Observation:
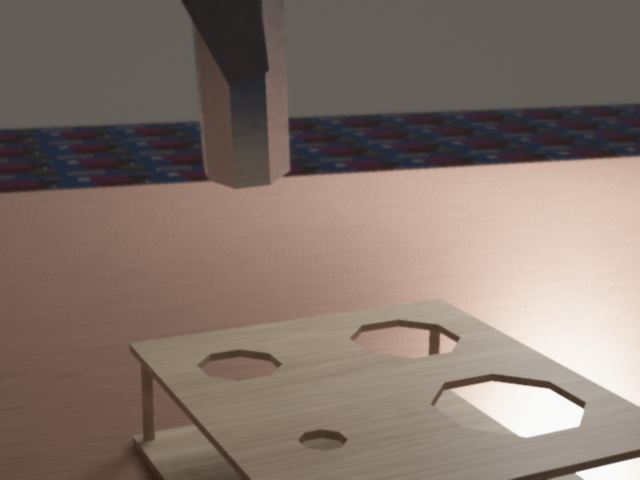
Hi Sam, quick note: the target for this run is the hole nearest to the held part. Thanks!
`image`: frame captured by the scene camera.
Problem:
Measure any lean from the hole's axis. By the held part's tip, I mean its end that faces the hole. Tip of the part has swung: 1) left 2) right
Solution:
2
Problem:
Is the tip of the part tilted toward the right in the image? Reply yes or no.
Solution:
yes
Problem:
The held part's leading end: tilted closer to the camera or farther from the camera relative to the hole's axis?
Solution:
Farther
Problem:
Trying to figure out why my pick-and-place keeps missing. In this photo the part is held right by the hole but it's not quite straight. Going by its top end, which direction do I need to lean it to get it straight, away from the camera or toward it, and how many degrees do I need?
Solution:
Away from the camera, 17°
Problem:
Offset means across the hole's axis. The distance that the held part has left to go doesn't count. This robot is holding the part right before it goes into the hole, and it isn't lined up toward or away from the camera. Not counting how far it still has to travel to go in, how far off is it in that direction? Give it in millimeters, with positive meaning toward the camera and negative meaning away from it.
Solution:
-1.9 mm
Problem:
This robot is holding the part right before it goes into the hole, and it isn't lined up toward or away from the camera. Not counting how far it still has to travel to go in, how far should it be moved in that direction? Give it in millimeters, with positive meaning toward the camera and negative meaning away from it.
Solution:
+1.9 mm
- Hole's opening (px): (239, 364)
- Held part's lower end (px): (246, 167)
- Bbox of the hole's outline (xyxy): [198, 350, 280, 380]
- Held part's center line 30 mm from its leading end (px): (242, 93)
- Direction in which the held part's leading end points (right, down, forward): [0.02, 0.85, 0.53]
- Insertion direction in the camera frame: [-0.01, 0.96, 0.26]
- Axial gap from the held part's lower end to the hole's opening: 77.2 mm
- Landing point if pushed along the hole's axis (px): (247, 362)
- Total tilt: 17°
